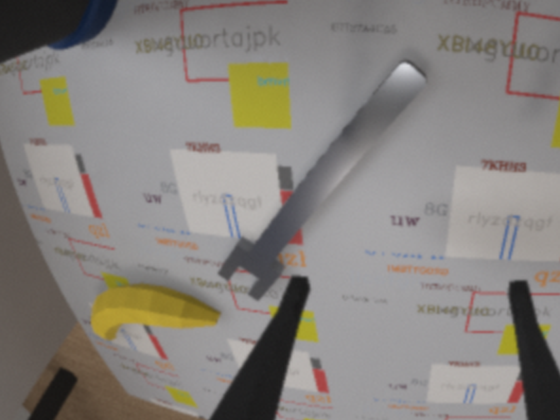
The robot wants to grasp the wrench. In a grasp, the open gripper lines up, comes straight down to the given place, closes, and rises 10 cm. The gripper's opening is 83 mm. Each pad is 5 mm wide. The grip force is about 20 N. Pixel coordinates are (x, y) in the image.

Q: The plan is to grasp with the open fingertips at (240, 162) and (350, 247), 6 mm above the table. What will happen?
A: It's held firmly, and lifts cleanly.
